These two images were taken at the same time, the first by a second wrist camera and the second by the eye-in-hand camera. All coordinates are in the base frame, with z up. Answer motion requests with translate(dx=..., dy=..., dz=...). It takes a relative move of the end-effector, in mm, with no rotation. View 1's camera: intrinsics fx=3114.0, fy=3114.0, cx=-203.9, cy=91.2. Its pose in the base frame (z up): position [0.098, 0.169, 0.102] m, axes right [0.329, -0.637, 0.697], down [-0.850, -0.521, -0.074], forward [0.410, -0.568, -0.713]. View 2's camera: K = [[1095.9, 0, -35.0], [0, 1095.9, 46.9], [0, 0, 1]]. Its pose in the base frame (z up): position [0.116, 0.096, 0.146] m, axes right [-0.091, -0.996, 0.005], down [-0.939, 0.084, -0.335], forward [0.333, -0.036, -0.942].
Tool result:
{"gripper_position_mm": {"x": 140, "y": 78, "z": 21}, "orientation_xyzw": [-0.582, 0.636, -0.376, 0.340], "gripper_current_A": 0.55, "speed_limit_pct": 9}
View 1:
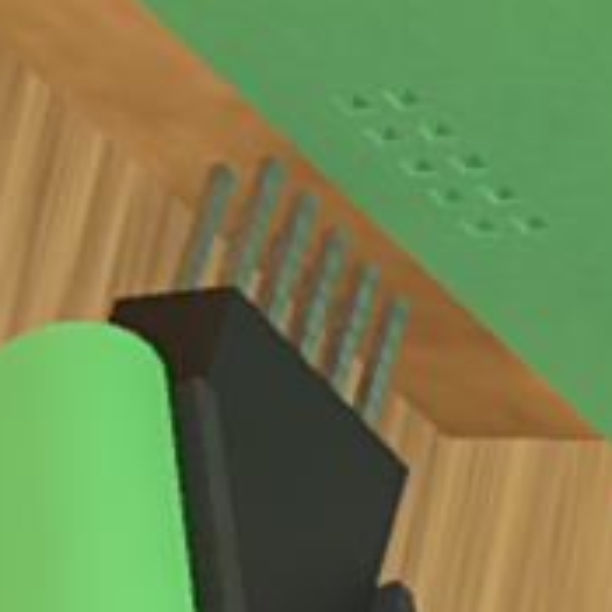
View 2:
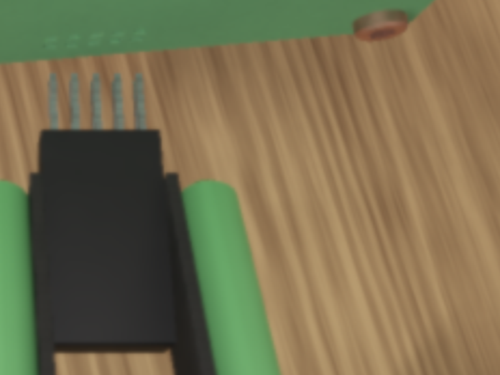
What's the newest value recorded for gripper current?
0.55 A
